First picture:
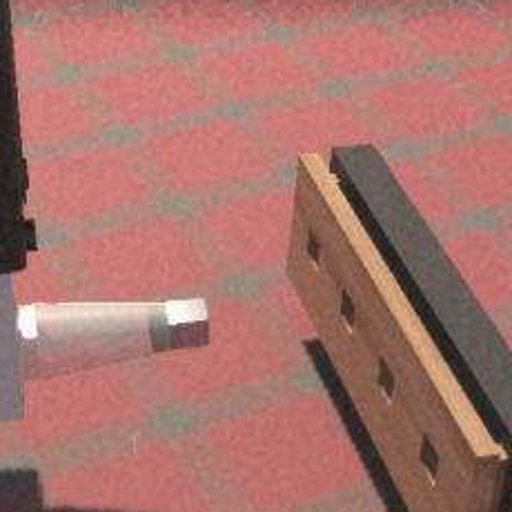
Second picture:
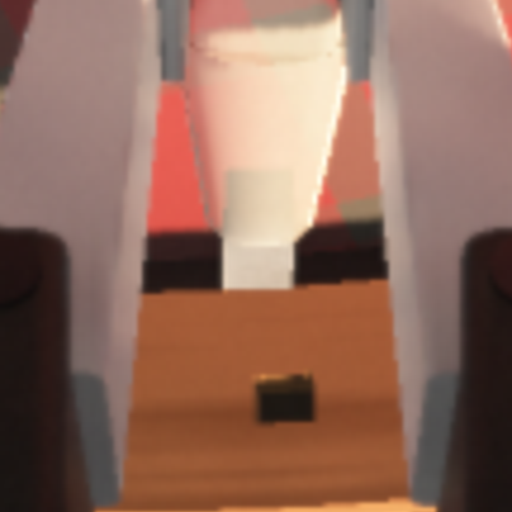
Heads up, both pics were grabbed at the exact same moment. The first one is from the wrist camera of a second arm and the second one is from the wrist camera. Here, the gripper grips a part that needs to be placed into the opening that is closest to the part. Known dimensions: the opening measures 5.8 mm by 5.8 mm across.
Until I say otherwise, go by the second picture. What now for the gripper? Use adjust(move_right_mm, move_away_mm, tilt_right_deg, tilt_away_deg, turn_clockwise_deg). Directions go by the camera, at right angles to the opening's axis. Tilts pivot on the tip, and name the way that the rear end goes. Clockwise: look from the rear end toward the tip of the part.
adjust(0.1, 1.6, -7, -4, 0)
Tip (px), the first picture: x=206, y=321
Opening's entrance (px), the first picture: x=347, y=310
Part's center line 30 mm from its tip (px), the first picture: x=26, y=342
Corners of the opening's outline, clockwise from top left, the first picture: x=343, y=287, x=355, y=307, x=351, y=335, x=339, y=313
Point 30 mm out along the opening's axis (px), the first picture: x=179, y=333
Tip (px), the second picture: x=257, y=266
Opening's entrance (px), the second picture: x=284, y=398
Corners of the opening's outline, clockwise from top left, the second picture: x=253, y=376, x=313, y=372, x=315, y=420, x=253, y=424
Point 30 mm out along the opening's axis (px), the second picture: x=250, y=220
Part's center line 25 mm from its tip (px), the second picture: x=263, y=50
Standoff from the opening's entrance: 25.4 mm
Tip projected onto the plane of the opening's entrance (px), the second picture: x=285, y=411
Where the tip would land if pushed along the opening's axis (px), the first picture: x=348, y=303
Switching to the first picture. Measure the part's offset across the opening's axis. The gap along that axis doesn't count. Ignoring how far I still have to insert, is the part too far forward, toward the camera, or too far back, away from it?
It's too far forward.
